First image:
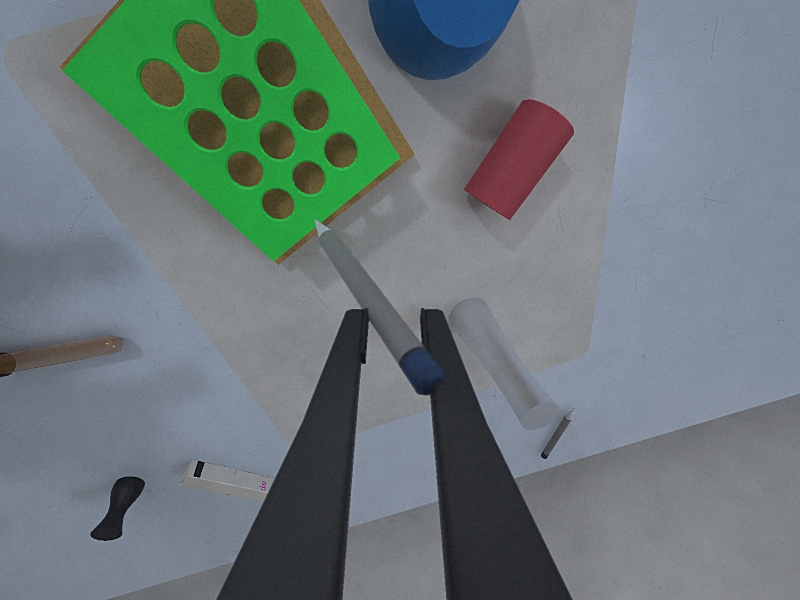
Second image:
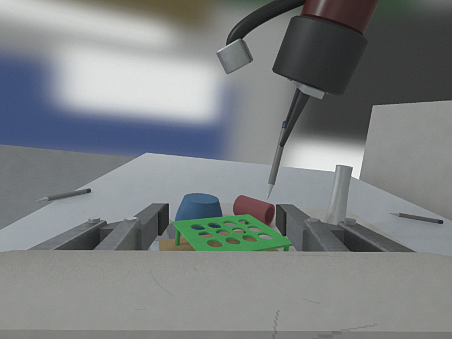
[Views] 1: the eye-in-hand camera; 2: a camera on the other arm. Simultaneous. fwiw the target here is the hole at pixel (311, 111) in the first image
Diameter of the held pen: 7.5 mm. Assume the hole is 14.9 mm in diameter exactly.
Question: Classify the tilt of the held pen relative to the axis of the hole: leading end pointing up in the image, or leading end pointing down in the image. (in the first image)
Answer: Up
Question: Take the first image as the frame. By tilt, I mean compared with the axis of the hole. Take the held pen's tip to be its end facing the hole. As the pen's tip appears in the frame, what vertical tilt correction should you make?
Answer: Tip tilted down
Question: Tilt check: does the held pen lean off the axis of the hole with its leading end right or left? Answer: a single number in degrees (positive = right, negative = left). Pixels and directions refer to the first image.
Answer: -15
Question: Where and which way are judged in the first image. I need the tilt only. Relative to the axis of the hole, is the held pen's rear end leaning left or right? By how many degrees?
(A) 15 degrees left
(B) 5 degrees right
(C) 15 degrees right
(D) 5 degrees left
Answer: C
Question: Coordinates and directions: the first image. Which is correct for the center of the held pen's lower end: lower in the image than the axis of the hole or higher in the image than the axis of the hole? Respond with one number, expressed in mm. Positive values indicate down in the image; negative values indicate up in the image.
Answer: 36.7
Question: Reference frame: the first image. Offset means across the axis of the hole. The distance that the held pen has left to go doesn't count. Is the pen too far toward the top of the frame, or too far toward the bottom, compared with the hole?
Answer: Too far toward the bottom
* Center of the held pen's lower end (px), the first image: (315, 220)
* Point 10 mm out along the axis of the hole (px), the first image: (310, 112)
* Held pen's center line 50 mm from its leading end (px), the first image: (363, 288)
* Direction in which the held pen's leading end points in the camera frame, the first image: [-0.45, -0.58, 0.68]
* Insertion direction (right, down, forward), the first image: [-0.20, -0.52, 0.83]
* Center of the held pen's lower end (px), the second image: (267, 199)
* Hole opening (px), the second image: (230, 223)
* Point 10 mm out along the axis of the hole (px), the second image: (231, 214)
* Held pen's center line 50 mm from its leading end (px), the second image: (278, 155)
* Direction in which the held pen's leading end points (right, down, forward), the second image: [-0.25, 0.96, -0.09]
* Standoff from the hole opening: 33.6 mm
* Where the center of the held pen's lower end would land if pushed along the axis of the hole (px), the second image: (263, 229)
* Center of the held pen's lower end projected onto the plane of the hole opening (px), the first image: (315, 198)
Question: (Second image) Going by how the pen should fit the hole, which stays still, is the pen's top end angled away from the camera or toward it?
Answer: The top end is angled 15 degrees away from the camera.
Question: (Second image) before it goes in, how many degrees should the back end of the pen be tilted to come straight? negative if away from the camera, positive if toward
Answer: +15°
